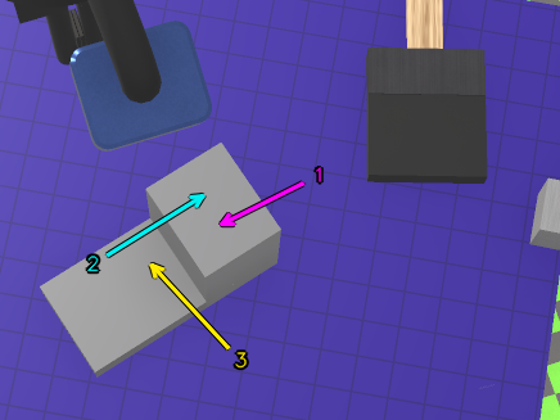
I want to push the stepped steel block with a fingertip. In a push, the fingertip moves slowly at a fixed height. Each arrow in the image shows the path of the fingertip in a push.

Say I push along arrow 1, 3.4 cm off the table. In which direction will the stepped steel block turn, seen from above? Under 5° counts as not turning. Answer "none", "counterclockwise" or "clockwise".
none
